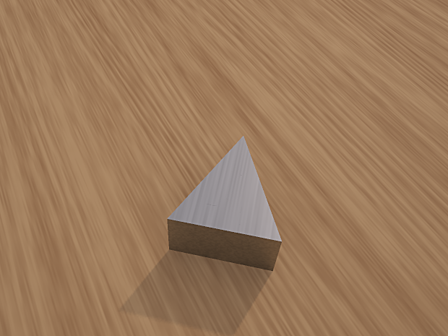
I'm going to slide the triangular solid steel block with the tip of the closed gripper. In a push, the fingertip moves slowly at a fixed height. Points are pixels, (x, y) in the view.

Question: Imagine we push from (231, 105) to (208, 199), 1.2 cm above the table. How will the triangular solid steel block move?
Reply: It slides along with almost no turn.
